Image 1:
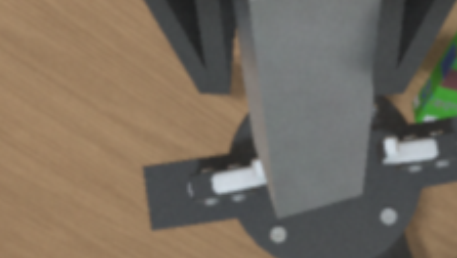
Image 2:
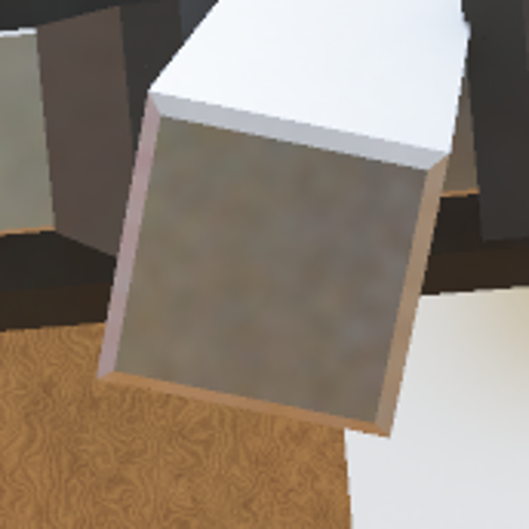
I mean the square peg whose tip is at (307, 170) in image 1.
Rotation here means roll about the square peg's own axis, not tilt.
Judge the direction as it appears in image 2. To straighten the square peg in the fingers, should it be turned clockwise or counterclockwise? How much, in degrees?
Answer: 17.1° counterclockwise
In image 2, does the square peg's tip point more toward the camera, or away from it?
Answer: toward
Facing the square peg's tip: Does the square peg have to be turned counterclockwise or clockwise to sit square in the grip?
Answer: counterclockwise
